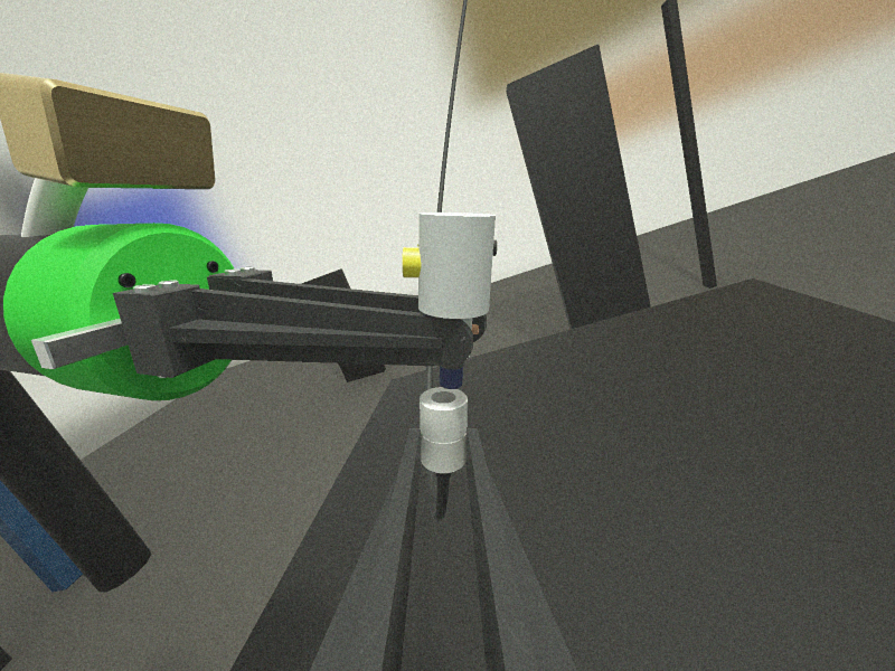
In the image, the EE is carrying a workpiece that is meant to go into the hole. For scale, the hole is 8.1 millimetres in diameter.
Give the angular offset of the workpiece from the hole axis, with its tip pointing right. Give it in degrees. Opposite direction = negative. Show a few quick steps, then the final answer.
Tip at [450, 384]
50 mm back along its center line: [456, 220]
If it were straight, that would be at [451, 220]
The difference has a component of 4.8 px right
At about 3.63 px/mm, that's 4.8 / 3.63 = 1.3 mm
Its rear end leans asin(1.3 / 50) = 1° that way, so its tip points left
Final answer: -1
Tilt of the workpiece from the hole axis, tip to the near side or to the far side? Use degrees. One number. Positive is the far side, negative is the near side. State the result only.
2
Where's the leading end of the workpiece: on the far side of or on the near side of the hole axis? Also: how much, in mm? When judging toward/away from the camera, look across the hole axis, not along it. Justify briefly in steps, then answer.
Tip at [450, 384], hole at [443, 397]
Gap along the axis ≈ 4.6 mm
Pushed straight in, it lands at [450, 397]
Its miss has a component of 0.2 px to the far side
Scale that way ≈ 1.48 px/mm
Offset = 0.2 / 1.48 = 0.1 mm
Final answer: 0.1 mm to the far side
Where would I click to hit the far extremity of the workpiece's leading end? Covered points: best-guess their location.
[450, 378]
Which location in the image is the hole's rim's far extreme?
[443, 391]
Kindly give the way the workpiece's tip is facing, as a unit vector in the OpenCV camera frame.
[-0.03, 0.94, 0.34]
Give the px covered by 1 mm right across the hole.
3.1
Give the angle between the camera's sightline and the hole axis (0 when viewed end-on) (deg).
62
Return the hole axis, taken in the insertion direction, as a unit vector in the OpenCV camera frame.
[0.00, 0.95, 0.31]
